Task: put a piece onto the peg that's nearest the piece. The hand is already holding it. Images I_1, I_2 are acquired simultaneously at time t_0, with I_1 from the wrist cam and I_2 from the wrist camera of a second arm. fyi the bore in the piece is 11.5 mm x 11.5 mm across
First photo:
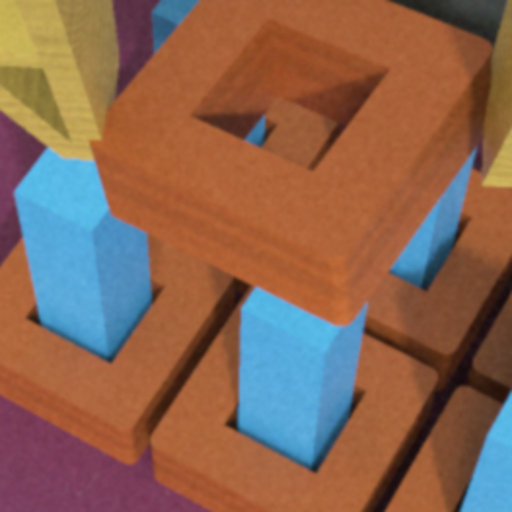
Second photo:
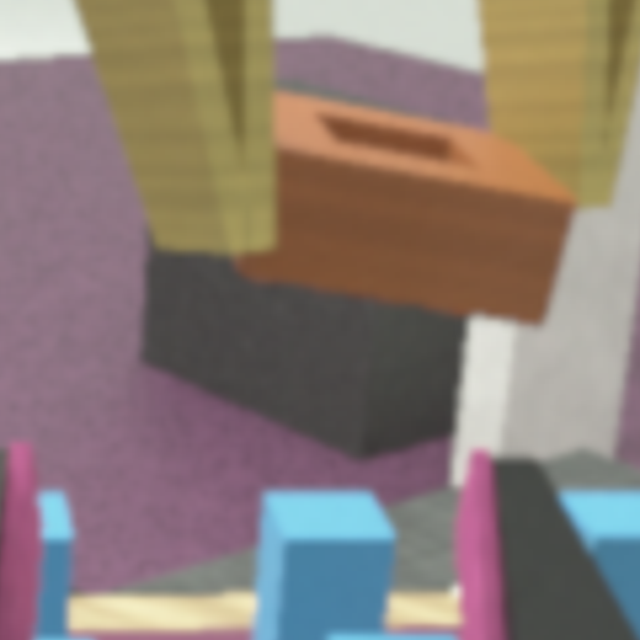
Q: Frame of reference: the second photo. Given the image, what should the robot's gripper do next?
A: Swing the piece's upper end 8 degrees to the left, pivoting on its lower end. Twist it 3 degrees anticlockwise, as seen from its upper end. Shift the piece 1.1 mm to the left and 1.2 mm nearer to the camera. Then guide it straight on.
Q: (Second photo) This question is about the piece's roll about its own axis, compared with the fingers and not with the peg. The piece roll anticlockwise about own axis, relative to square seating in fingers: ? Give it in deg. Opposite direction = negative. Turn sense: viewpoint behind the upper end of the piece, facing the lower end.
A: -29
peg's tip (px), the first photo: (306, 293)
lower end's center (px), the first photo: (299, 168)
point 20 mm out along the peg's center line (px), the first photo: (317, 178)
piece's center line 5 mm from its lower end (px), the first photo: (294, 131)
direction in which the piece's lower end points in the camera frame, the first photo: [0.12, 0.52, 0.85]
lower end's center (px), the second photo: (367, 260)
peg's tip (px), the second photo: (328, 515)
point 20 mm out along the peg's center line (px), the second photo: (350, 281)
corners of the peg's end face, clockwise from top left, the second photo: (264, 493), (370, 493), (396, 537), (284, 538)
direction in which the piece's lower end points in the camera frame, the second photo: [-0.21, 0.93, 0.30]
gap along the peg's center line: 21.5 mm
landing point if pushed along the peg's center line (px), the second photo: (343, 510)
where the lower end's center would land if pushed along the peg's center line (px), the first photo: (289, 294)
